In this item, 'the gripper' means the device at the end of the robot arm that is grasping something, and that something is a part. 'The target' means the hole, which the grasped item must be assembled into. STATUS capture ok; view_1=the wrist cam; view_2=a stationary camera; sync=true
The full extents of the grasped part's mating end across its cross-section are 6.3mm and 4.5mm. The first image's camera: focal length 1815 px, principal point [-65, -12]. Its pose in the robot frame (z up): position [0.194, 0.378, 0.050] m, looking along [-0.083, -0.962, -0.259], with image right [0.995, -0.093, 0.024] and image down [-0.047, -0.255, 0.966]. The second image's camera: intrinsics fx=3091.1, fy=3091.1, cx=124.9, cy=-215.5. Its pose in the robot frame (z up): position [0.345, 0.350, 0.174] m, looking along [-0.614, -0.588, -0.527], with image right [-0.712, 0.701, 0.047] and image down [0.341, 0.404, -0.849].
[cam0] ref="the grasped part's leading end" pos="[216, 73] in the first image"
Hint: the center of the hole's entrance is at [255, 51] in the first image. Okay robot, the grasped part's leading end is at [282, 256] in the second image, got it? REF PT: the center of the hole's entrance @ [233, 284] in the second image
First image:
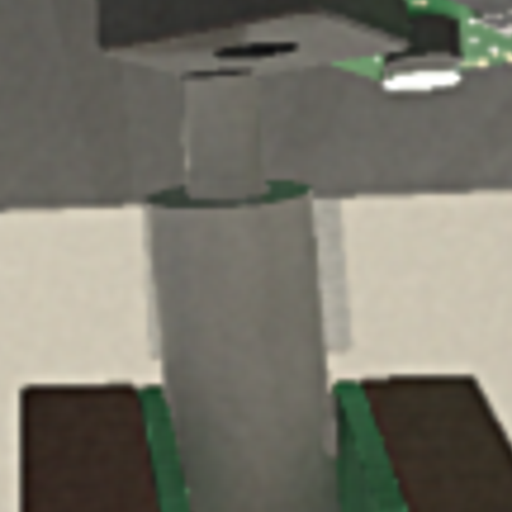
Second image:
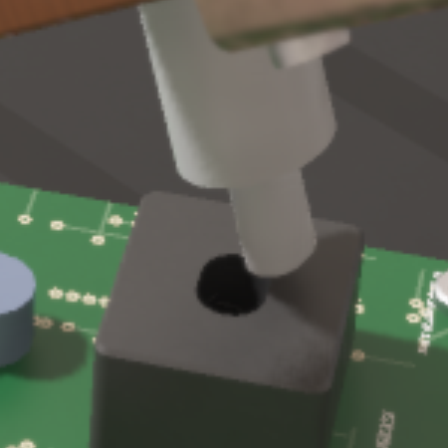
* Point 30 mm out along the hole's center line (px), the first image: [282, 432]
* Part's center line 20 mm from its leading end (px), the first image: [239, 319]
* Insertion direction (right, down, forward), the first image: [-0.02, -0.97, 0.26]
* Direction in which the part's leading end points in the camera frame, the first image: [-0.10, -0.99, -0.06]
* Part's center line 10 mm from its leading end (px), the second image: [255, 141]
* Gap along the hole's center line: 2 mm
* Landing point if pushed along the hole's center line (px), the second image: [280, 276]
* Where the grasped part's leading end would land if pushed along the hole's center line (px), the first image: [215, 48]
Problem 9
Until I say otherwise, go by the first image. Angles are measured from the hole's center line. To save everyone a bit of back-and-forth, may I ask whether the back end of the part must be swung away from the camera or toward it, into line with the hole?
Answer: Toward
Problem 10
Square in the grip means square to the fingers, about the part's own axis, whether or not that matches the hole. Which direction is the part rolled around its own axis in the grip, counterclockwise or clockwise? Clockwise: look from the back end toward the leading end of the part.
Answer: Counterclockwise
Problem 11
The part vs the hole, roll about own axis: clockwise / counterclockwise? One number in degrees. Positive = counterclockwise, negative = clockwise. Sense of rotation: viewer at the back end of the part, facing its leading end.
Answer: -21
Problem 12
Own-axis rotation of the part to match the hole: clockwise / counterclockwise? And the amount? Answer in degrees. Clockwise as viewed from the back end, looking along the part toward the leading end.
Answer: 21 deg counterclockwise
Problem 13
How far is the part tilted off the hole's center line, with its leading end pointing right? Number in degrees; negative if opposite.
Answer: -1
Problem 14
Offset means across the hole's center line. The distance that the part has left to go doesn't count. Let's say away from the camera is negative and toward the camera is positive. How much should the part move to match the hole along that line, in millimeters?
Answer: -2 mm
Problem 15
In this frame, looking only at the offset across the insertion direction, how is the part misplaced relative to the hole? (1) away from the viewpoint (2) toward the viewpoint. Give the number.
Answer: 2
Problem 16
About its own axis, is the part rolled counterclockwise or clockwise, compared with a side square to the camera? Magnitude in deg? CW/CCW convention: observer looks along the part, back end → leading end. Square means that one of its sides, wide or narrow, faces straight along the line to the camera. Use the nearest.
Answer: Can't tell exactly from this view: probably between 3 deg clockwise and 25 deg counterclockwise. I'd look again from closer, or from another side.
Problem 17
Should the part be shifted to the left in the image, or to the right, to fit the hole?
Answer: It should be shifted to the right.
